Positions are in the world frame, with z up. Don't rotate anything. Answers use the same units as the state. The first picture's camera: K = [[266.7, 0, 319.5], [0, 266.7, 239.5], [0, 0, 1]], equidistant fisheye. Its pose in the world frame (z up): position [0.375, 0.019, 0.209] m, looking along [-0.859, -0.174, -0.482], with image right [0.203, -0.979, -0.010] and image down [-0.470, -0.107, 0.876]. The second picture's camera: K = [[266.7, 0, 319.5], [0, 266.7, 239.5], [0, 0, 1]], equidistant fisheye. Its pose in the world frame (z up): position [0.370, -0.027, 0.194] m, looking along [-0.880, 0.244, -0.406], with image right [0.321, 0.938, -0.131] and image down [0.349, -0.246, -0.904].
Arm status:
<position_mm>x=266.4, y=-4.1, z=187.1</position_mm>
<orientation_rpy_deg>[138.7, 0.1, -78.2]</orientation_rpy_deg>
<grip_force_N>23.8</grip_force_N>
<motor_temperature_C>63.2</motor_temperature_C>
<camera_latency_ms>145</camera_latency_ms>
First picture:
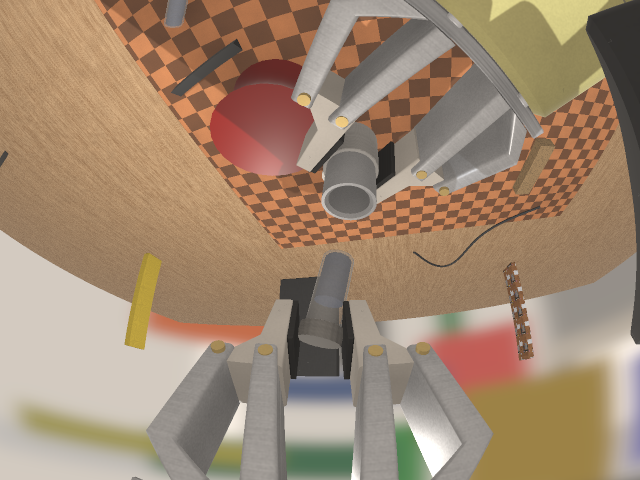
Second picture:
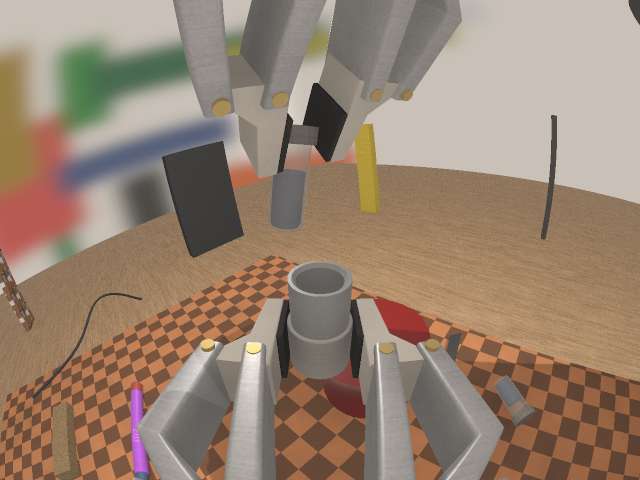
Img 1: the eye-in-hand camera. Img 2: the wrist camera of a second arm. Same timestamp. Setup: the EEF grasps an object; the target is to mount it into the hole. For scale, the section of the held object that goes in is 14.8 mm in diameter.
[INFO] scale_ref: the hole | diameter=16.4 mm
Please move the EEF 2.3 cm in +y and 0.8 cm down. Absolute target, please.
x=266.4, y=18.9, z=179.1

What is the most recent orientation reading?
[138.7, 0.1, -78.2]
